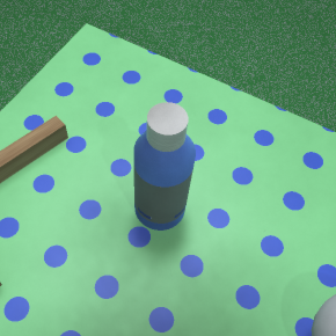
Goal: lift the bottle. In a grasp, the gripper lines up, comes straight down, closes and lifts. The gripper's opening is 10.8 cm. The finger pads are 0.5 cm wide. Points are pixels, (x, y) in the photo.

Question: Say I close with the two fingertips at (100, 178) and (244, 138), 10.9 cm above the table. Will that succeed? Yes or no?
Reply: No
